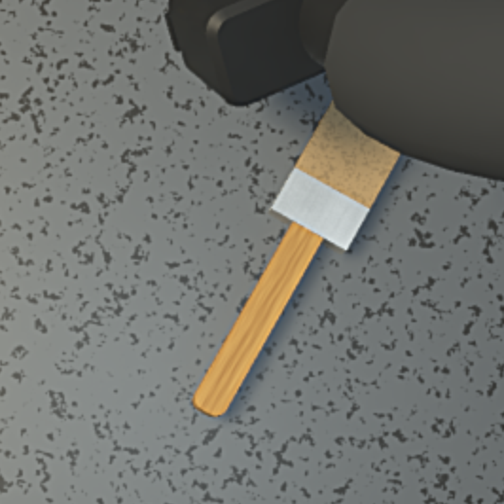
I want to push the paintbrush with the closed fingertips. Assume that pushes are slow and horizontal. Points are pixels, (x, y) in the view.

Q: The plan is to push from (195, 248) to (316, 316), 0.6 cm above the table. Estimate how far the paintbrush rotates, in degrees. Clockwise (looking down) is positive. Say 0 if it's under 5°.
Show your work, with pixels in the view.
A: In the view, it goes mostly right.
The center of mass is at (304, 235).
The push's line passes below the center of mass.
Pushing right, below the center of mass, turns it counterclockwise.
Answer: -29
